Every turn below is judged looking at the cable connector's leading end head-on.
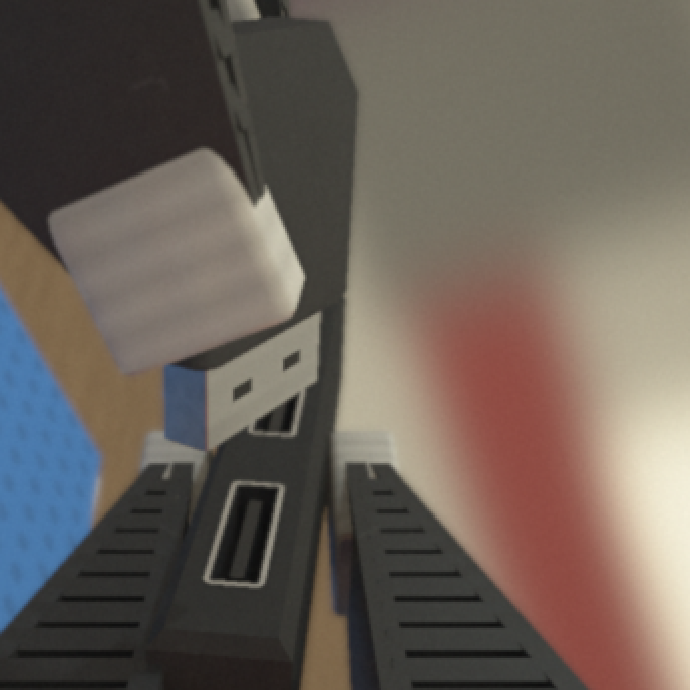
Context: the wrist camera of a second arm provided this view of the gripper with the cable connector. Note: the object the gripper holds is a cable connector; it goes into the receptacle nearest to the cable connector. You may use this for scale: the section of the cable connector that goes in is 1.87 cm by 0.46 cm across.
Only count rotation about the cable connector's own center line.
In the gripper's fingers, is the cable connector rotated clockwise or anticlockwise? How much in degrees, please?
Anticlockwise, 26°
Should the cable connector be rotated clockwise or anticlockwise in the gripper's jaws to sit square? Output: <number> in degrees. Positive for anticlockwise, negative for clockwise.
-26
